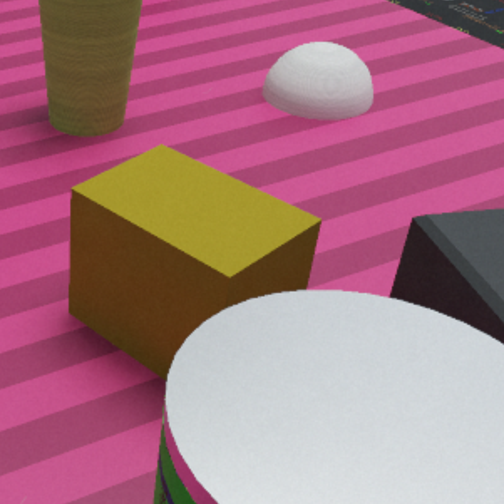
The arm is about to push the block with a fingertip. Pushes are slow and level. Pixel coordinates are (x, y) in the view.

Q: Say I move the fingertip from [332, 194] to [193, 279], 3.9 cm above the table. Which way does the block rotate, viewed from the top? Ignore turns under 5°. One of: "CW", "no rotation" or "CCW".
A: CW
